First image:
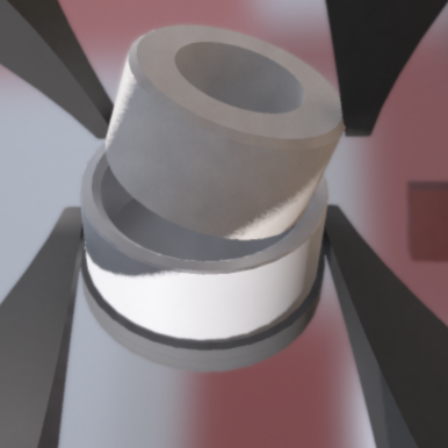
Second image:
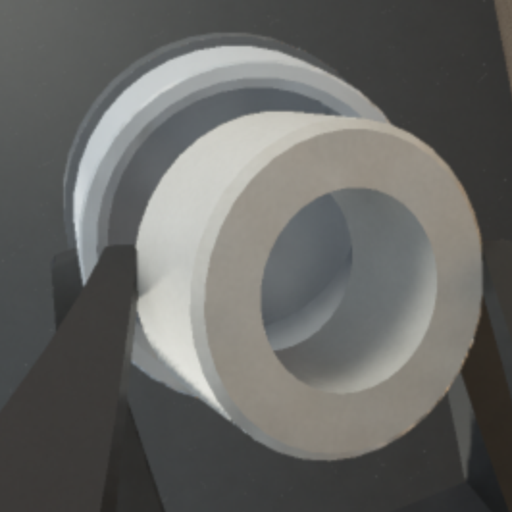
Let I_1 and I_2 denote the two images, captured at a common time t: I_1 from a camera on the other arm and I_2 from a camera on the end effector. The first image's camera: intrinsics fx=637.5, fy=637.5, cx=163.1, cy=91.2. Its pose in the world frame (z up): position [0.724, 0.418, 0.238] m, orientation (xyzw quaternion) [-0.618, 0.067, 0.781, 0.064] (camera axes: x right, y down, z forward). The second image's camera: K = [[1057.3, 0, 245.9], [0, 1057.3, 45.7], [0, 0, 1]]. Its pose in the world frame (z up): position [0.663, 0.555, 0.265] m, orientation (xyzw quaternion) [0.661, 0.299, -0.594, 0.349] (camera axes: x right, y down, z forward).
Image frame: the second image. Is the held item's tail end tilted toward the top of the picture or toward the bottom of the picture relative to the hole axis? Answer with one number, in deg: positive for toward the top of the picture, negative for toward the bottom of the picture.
+6
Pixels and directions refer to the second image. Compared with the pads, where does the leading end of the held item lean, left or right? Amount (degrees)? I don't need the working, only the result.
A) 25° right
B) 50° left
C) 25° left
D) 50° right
C
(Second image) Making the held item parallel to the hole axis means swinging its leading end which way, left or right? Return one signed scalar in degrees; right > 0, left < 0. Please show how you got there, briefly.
Leading end at (275, 260)
10 mm back along its center line: (312, 274)
If it were straight, that would be at (293, 285)
The difference has a component of 19.8 px right
At about 8.0 px/mm, that's 19.8 / 8.0 = 2.5 mm
Its tail end leans asin(2.5 / 10) = 14° that way, so its leading end points left
=> +14
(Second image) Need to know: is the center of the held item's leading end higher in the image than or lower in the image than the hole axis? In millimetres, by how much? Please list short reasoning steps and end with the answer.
Leading end at (275, 260), hole at (256, 234)
Gap along the axis ≈ 5.4 mm
Pushed straight in, it lands at (266, 248)
Its miss has a component of 14.6 px toward the bottom of the picture
Scale that way ≈ 7.21 px/mm
Offset = 14.6 / 7.21 = 2.0 mm
=> Lower, 2.0 mm
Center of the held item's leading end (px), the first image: (207, 163)
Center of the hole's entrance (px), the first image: (202, 178)
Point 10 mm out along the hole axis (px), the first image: (203, 136)
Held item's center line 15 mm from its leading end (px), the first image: (232, 96)
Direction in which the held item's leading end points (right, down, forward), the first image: [-0.25, 0.84, 0.48]
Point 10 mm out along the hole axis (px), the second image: (272, 256)
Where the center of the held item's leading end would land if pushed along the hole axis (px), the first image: (207, 186)
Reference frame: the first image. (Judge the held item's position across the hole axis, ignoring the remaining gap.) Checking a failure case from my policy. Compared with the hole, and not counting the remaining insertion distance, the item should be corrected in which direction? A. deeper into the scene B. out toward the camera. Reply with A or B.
A
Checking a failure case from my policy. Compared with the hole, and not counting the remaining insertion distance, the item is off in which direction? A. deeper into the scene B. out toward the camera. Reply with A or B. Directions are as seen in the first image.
B
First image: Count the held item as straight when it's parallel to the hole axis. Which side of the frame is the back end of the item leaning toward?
Right
